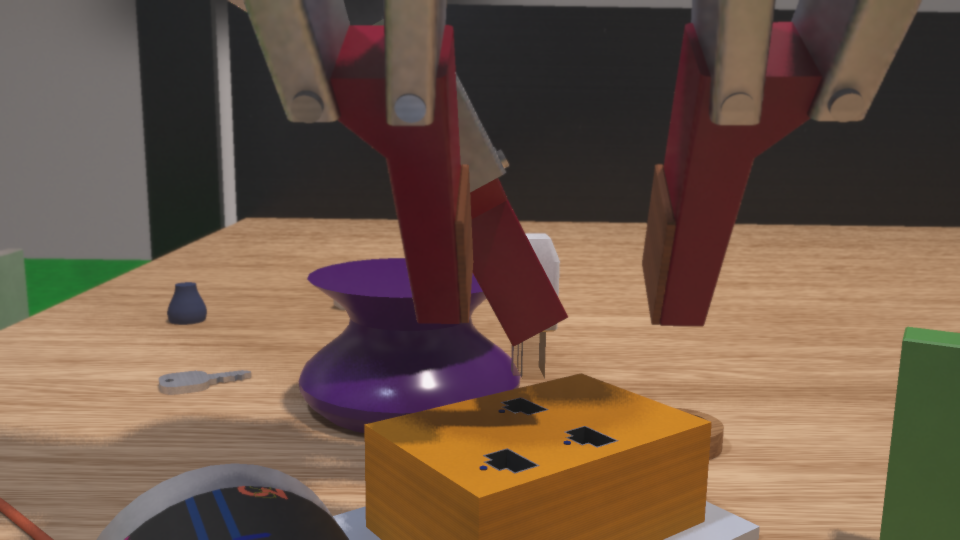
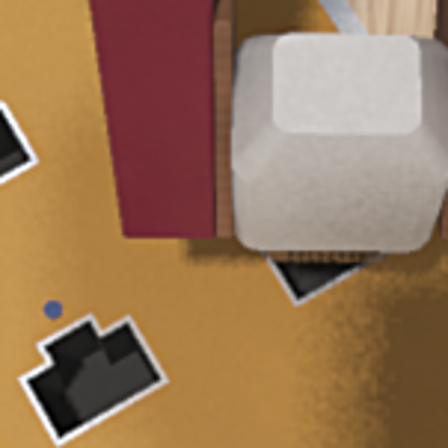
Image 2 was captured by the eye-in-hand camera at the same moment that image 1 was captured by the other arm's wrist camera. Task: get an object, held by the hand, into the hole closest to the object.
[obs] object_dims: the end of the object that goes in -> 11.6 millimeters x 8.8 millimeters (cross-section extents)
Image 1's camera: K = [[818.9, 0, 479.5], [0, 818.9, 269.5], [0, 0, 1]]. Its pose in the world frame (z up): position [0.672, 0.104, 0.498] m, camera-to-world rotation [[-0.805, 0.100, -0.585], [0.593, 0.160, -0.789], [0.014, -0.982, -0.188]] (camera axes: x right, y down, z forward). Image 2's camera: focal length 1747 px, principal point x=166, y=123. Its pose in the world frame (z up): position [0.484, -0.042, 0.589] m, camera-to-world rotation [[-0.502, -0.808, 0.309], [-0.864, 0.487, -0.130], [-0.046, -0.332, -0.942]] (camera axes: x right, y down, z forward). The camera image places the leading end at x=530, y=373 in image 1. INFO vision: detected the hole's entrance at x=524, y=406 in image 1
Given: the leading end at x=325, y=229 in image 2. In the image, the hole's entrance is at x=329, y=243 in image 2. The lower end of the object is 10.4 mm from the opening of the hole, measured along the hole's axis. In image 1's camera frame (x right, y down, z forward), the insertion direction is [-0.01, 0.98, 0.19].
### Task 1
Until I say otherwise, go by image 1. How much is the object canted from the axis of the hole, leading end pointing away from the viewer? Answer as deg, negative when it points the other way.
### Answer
0

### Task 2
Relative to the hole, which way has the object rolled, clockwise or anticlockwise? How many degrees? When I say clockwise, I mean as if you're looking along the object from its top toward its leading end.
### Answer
Clockwise, 32°

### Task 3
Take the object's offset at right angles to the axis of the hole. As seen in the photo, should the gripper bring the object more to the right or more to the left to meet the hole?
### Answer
It should bring it more to the left.

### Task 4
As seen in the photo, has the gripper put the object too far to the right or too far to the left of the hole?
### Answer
It has put it too far to the right.
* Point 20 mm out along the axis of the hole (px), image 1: x=526, y=341
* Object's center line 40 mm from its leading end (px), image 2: x=345, y=88
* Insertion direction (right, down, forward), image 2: [0.05, 0.33, 0.94]
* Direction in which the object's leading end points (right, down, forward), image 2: [0.05, 0.33, 0.94]
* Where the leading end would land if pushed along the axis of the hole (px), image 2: x=321, y=257
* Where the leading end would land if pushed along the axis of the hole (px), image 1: x=529, y=407
